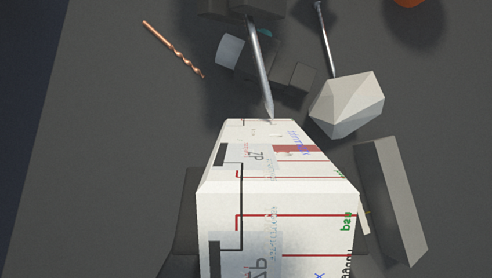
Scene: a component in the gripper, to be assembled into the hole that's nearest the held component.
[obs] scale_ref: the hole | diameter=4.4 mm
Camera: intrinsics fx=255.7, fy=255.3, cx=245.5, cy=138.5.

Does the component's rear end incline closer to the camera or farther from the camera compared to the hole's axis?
farther
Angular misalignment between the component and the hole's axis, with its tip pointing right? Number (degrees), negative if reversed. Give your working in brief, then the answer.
Tip at [272, 120]
30 mm back along its center line: [255, 49]
If it were straight, that would be at [275, 44]
The difference has a component of 19.6 px left
At about 2.49 px/mm, that's 19.6 / 2.49 = 7.9 mm
Its rear end leans asin(7.9 / 30) = 15° that way, so its tip points right
Answer: +15
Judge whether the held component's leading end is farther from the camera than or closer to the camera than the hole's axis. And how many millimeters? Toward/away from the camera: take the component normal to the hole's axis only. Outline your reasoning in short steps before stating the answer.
Tip at [272, 120], hole at [270, 123]
Gap along the axis ≈ 1.8 mm
Pushed straight in, it lands at [272, 124]
Its miss has a component of 0.2 px closer to the camera
Scale that way ≈ 0.5 px/mm
Offset = 0.2 / 0.5 = 0.4 mm
Answer: closer, 0.4 mm
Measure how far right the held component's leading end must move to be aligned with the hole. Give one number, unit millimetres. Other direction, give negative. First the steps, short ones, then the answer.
Tip at [272, 120], hole at [270, 123]
Gap along the axis ≈ 1.8 mm
Pushed straight in, it lands at [272, 124]
Its miss has a component of 2.2 px right
Scale that way ≈ 2.37 px/mm
Offset = 2.2 / 2.37 = 0.9 mm
Answer: -0.9
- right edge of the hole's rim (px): [275, 123]
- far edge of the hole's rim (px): [270, 122]
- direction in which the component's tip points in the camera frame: [0.24, 0.97, 0.05]
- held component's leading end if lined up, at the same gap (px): [270, 119]
